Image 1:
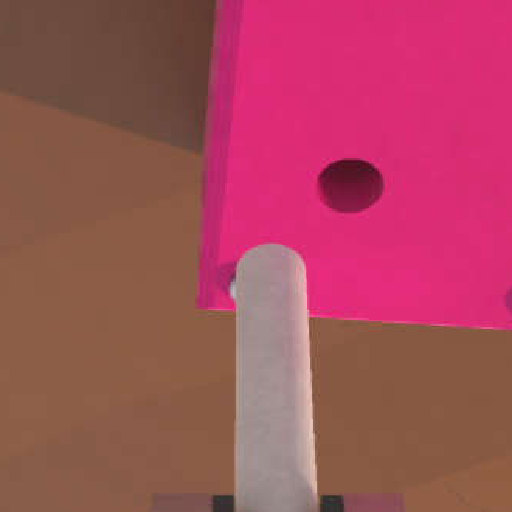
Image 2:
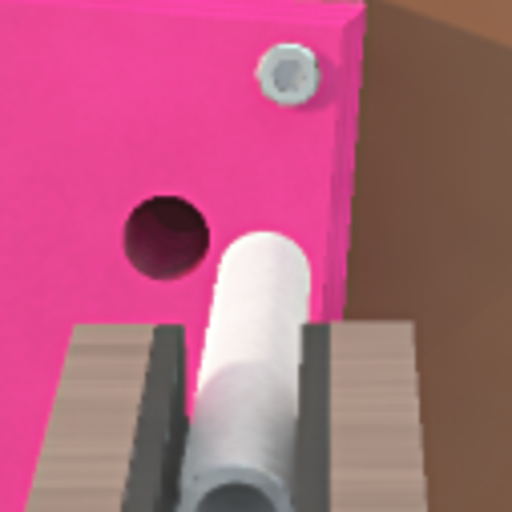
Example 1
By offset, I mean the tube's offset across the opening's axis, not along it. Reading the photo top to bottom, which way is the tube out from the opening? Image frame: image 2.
Toward the bottom
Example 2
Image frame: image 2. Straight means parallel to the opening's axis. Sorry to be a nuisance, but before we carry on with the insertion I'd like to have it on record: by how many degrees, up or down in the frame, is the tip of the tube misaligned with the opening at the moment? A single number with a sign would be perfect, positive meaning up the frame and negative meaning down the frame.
+6°
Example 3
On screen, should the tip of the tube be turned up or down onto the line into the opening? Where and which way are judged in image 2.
down
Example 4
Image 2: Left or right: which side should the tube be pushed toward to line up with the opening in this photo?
left
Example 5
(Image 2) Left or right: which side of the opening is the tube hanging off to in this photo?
right
